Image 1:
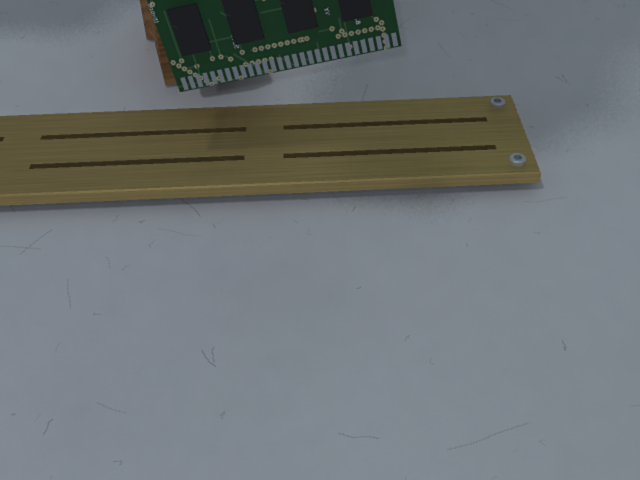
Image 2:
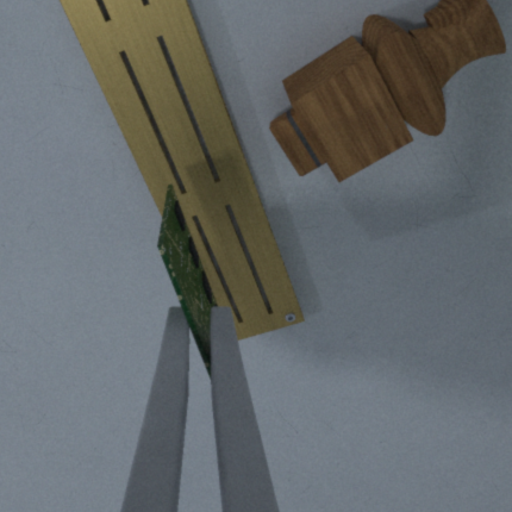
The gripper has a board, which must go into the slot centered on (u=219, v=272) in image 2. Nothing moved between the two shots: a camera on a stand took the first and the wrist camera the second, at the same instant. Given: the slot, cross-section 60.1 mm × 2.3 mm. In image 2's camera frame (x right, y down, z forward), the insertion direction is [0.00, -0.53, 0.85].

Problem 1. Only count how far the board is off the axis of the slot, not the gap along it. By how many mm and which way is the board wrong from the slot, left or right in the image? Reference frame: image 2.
8.7 mm left
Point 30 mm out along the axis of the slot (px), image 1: (392, 55)
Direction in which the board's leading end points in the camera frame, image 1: [0.22, 0.78, 0.58]

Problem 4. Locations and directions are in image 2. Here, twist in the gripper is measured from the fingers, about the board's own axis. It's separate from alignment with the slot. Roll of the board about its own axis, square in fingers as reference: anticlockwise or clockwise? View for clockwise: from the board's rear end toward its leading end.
Anticlockwise
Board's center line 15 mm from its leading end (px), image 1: (274, 14)
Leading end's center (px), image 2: (197, 256)
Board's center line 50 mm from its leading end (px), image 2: (198, 314)
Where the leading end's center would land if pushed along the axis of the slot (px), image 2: (197, 221)
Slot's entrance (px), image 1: (389, 151)

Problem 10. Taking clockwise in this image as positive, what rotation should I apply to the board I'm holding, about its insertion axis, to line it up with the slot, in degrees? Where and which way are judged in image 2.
-2°

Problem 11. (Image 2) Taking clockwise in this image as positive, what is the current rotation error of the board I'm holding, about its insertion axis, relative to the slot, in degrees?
+2°

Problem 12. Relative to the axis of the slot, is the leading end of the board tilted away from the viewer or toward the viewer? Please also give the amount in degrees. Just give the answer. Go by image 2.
Away, 12°

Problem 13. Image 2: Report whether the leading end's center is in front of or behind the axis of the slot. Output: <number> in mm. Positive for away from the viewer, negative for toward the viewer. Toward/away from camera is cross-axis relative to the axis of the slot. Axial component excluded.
-25.5

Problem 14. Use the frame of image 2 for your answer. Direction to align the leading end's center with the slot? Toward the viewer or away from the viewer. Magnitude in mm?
Away, 25.5 mm
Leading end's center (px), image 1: (289, 68)
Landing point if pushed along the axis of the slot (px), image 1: (294, 154)
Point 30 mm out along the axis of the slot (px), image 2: (220, 314)

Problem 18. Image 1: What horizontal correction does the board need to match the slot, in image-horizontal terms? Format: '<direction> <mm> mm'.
right 26.9 mm

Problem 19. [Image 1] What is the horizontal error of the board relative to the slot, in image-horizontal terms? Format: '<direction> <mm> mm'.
left 26.9 mm
